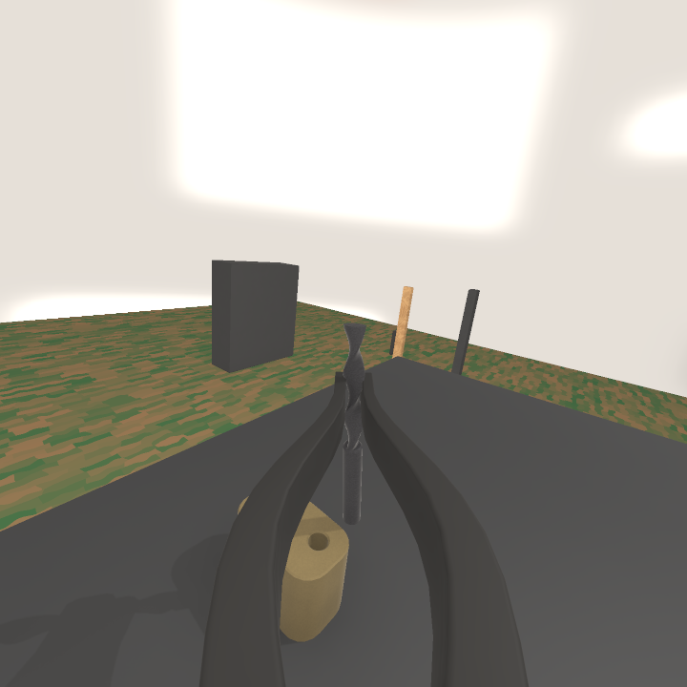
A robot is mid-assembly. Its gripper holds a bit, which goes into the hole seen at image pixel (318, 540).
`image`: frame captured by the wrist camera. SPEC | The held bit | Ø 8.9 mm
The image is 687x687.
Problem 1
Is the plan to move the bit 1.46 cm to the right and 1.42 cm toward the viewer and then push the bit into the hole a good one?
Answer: Not yet. That move goes the wrong way. Tilt the bit's top 5 degrees to the right and 8 degrees away from the viewer, pivoting on its bottom. Shift the bit 1.46 cm to the left and 1.42 cm toward the viewer. Then push it straight in.
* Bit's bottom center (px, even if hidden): [351, 518]
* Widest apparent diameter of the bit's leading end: 14 px
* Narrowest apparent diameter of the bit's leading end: 13 px
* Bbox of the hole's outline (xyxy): [308, 531, 328, 549]
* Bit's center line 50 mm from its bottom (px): [352, 438]
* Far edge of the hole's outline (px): [319, 531]
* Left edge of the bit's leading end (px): [344, 517]
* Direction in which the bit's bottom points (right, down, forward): [0.00, 0.92, 0.39]
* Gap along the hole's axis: 0.15 cm
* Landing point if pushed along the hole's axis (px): [351, 520]
